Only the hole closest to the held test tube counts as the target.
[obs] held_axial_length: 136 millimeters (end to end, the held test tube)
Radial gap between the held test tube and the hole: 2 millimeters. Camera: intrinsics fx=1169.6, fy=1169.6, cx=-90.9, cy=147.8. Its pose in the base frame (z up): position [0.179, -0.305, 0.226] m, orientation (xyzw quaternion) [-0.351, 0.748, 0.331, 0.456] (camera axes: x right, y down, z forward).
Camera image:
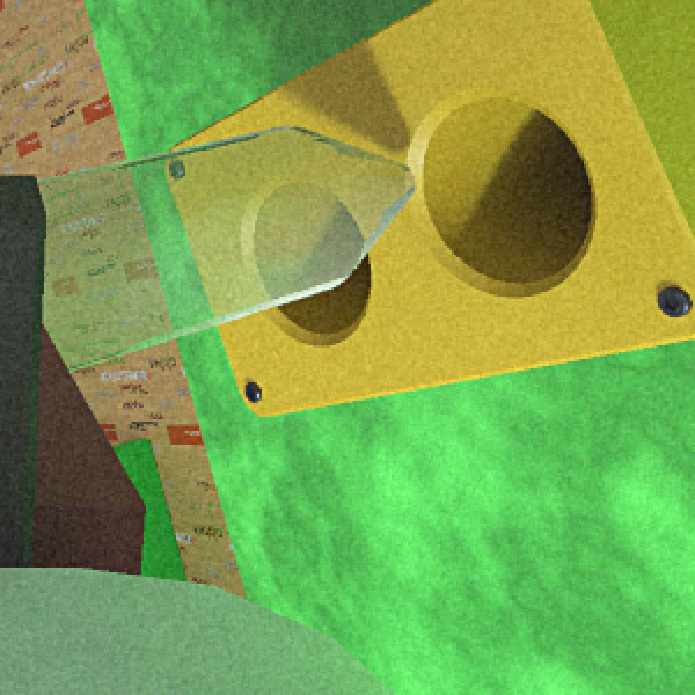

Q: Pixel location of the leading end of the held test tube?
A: [398, 181]
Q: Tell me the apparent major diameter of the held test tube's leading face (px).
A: 40 px
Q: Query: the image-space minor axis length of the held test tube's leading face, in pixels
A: 32 px
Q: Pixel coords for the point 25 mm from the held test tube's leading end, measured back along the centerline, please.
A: [290, 210]
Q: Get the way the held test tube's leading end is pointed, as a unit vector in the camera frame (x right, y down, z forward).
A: [0.87, -0.17, 0.47]
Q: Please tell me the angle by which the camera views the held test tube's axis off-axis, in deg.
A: 40 degrees
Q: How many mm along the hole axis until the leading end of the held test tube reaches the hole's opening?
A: 8 mm
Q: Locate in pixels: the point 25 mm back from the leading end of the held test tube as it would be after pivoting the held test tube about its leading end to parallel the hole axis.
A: [285, 207]
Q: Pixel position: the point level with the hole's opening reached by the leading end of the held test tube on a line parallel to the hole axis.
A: [432, 173]
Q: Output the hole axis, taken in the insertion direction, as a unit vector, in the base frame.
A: [0.02, 0.07, -1.00]
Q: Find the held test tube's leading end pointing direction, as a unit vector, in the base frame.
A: [0.06, 0.10, -0.99]
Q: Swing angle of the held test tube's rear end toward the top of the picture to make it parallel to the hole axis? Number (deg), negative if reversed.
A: 1
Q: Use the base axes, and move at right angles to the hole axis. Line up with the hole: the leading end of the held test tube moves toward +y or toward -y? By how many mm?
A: -y, 8 mm
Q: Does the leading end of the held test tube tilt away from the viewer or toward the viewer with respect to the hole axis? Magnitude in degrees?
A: Away, 2 degrees
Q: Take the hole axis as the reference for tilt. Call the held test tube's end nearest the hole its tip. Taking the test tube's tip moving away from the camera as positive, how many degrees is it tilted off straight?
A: 2°
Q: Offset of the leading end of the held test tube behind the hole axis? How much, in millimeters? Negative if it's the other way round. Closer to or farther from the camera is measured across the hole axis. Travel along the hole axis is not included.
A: 10
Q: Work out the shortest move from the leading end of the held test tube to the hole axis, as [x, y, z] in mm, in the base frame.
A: [-8.6, -7.8, -0.8]
